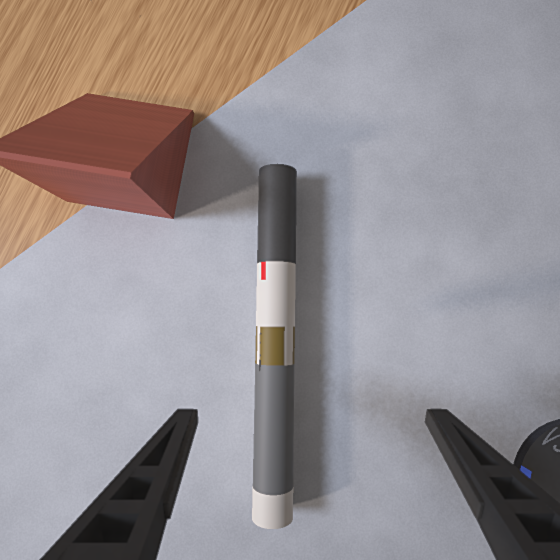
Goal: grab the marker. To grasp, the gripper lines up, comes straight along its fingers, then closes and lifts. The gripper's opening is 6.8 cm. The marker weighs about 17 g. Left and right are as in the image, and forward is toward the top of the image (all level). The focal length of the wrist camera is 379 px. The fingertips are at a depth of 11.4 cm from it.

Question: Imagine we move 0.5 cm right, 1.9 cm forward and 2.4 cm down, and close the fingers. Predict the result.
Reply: The fingers miss it, and close on air.

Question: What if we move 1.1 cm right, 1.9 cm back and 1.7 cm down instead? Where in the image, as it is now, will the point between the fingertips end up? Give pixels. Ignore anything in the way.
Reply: (339, 460)
